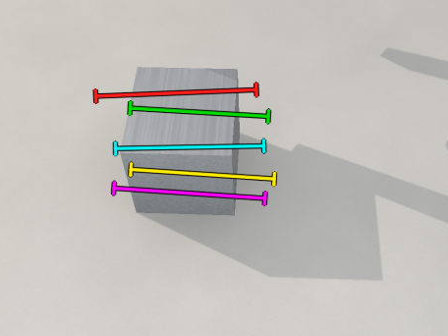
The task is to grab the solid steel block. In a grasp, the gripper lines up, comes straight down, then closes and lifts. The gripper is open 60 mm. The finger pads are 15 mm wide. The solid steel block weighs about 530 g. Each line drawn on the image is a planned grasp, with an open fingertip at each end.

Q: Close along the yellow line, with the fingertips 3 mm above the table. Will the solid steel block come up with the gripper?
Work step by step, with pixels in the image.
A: Open fingertips: (130, 169) and (274, 178)
Way in: clear.
The fingers overlap it by 37 mm from their tips.
Width at the pads: 39 mm
Once gripped, the pads press on it head-on.
Weight: about 530 g
Center of mass: (186, 141), 3 mm horizontally from the middle of where it's gripped
The pads can hold that.
Answer: Yes
